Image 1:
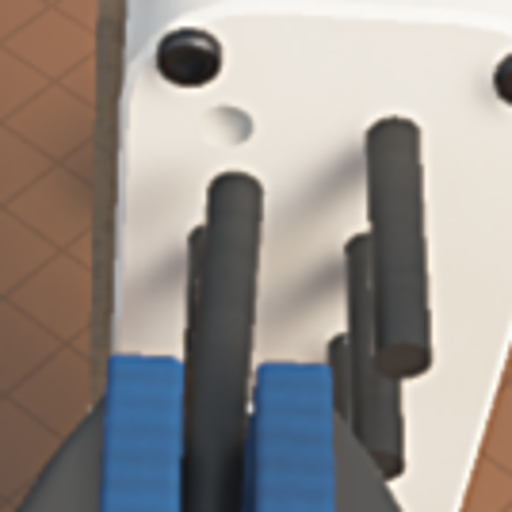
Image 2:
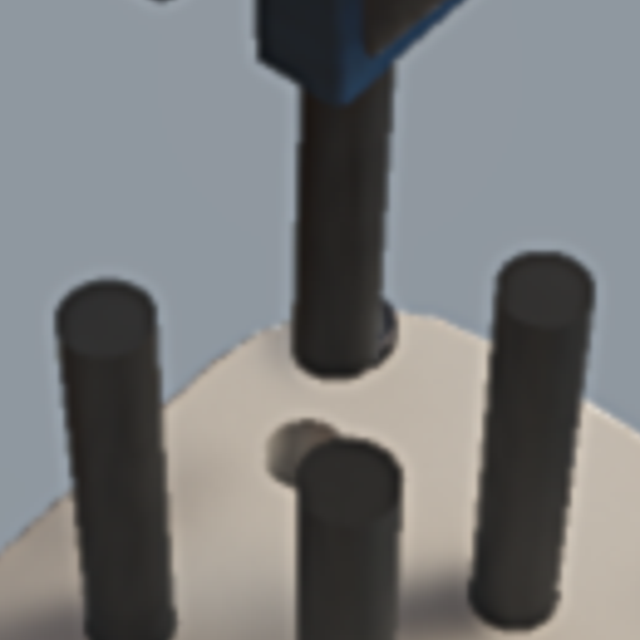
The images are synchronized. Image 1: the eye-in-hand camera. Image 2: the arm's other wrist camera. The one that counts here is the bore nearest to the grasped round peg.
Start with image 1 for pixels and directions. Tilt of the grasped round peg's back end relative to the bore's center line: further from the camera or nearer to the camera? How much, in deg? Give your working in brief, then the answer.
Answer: If it were straight, the grasped round peg would be seen about 47° from end-on
It's seen about 41° from end-on
Its back end leans 47 - 41 = 6° nearer to the camera, so its leading end points further from the camera
=> nearer, 6°
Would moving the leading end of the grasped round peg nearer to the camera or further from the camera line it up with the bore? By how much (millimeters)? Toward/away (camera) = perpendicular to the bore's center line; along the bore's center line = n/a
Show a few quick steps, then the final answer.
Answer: Image 1: leading end at [235, 192], bore at [225, 126]
Image 2: leading end at [334, 350], bore at [306, 454]
Let g be the gap along the axis, d the offset away from image 1's camera, and s the offset to the right in image 1
s ≈ 1.0 mm
In image 1 it looks 5.3 mm out along the axis: 0.7 g + 0.71 d = 5.3
In image 2 it looks 5.5 mm out along the axis: 0.61 g - 0.64 d - 0.47 s = 5.5
Solving: g = 8.7 mm, d = -1.1 mm
=> further, 1.1 mm
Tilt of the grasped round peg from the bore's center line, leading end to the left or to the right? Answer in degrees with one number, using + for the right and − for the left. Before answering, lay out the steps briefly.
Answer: Leading end at [235, 192]
30 mm back along its center line: [211, 468]
If it were straight, that would be at [228, 493]
The difference has a component of 17.4 px to the left
At about 13.8 px/mm, that's 17.4 / 13.8 = 1.3 mm
Its back end leans asin(1.3 / 30) = 2° that way, so its leading end points to the right
=> 2
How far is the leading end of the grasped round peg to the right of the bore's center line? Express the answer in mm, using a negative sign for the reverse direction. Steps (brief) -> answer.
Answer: Leading end at [235, 192], bore at [225, 126]
Gap along the axis ≈ 8.6 mm
Pushed straight in, it lands at [237, 117]
Its miss has a component of 12.0 px to the right
Scale that way ≈ 11.76 px/mm
Offset = 12.0 / 11.76 = 1.0 mm
=> 1.0
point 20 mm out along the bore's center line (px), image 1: [219, 306]
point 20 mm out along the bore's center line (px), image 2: [307, 208]
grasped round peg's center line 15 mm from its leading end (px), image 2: [344, 133]
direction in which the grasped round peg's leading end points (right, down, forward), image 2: [-0.03, 0.79, 0.61]
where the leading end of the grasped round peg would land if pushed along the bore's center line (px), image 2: [333, 450]
